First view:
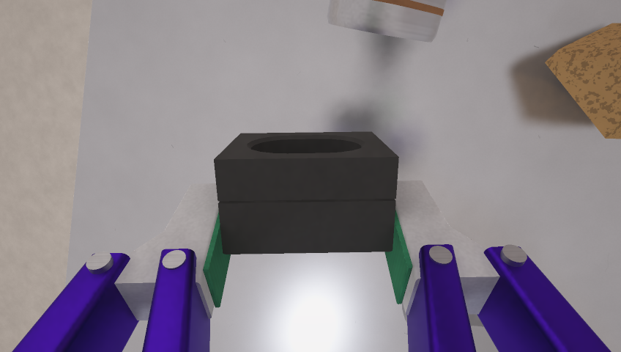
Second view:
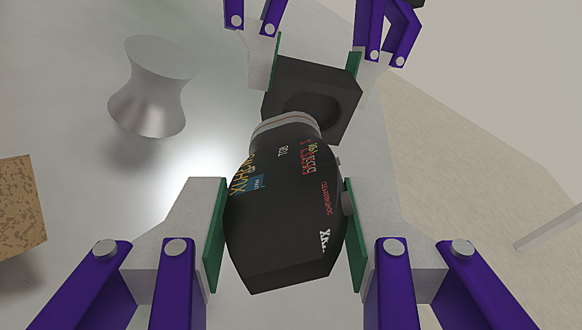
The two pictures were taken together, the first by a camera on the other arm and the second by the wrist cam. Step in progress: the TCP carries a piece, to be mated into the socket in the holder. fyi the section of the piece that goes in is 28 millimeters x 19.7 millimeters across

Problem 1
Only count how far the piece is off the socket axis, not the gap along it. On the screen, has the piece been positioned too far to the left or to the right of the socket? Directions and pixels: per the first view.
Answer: It has been positioned too far to the right.
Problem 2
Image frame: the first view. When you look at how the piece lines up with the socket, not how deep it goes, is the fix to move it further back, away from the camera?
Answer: Yes
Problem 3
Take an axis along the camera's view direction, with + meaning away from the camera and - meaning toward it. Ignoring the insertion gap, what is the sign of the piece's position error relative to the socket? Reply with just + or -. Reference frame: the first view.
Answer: -
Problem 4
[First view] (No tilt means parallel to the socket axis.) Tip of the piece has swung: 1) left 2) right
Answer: 1
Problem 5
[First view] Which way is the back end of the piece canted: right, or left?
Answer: It's canted right.
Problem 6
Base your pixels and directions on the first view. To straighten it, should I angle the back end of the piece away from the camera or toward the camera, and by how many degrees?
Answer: Away from the camera, 8 degrees
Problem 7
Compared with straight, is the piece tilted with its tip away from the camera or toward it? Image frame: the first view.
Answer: It's tilted with its tip away from the camera.
